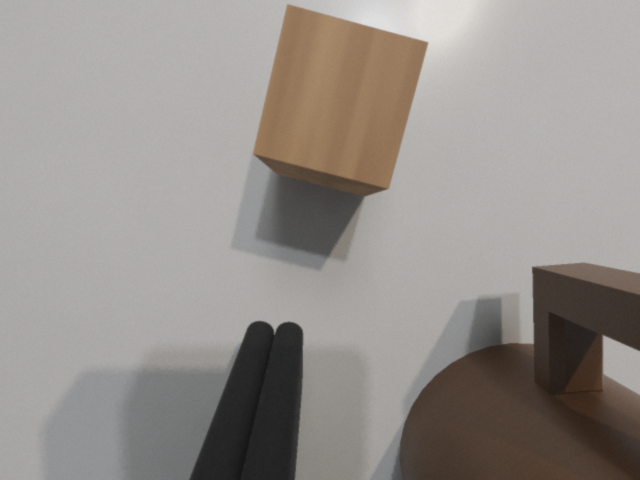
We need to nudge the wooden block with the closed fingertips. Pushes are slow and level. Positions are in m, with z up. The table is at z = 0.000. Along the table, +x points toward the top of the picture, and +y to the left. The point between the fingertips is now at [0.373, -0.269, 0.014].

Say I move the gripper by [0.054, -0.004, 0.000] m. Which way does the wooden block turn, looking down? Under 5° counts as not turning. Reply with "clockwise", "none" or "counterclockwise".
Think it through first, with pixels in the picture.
The push goes from [276, 354] to [291, 136].
In the picture, it goes mostly up.
The center of mass is at [335, 123].
The push's line passes left of the center of mass.
Pushing up, left of the center of mass, turns it clockwise.
Answer: clockwise
